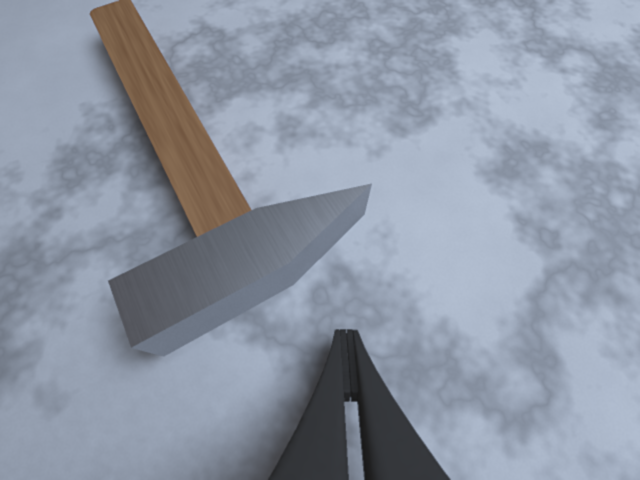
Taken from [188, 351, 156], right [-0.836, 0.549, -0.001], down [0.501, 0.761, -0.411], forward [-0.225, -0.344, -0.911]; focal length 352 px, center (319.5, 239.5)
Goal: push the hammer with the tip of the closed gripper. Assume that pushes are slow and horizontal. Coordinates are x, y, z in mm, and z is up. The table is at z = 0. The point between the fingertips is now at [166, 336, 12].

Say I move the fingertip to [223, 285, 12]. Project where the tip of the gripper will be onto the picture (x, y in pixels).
[162, 305]

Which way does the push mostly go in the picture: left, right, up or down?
left

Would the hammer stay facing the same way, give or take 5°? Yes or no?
No
